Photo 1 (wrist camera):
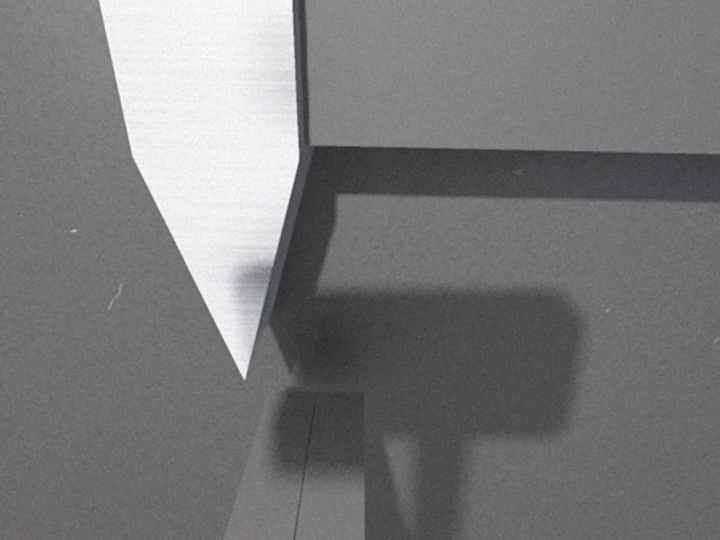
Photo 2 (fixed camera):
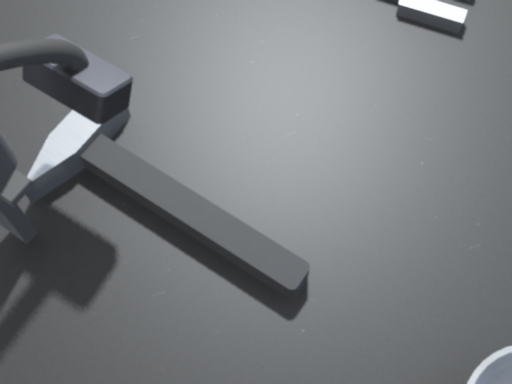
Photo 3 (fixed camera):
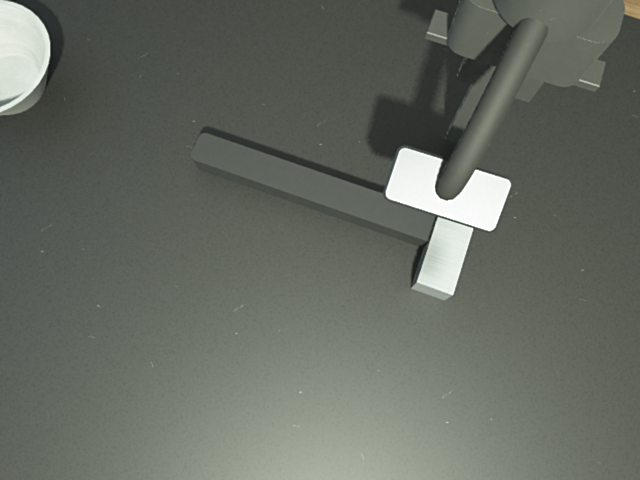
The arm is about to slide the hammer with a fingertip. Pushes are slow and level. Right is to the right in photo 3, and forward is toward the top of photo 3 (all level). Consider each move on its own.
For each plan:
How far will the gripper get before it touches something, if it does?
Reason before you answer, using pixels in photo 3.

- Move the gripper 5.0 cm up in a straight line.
Path of the gripper's tip: (461, 139) to (481, 105)
Height above the table: 0.9 cm to 5.9 cm
Nothing is in the way.
Answer: All the way

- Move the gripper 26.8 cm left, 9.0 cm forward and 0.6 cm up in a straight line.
Path of the gripper's tip: (461, 139) to (111, 30)
Height above the table: 0.9 cm to 1.5 cm
Nothing is in the way.
Answer: All the way
